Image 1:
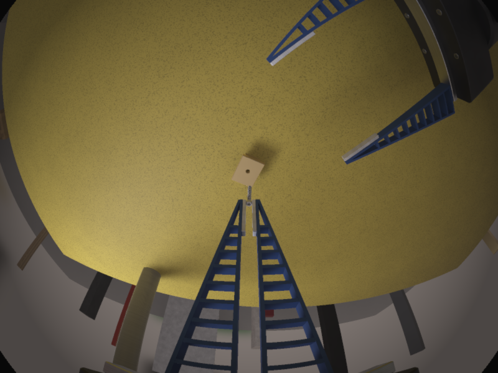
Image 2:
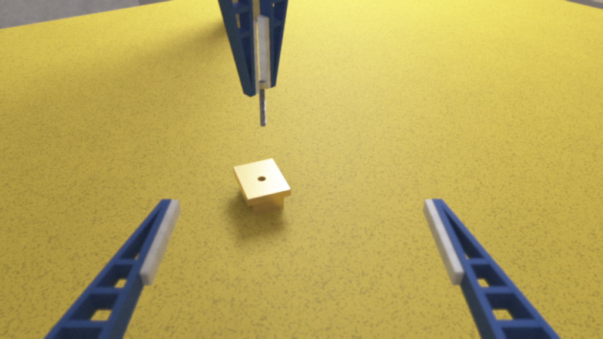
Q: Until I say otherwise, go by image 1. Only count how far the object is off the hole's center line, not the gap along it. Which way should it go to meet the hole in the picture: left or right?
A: Left

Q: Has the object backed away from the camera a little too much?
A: No

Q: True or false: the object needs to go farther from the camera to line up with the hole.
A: True
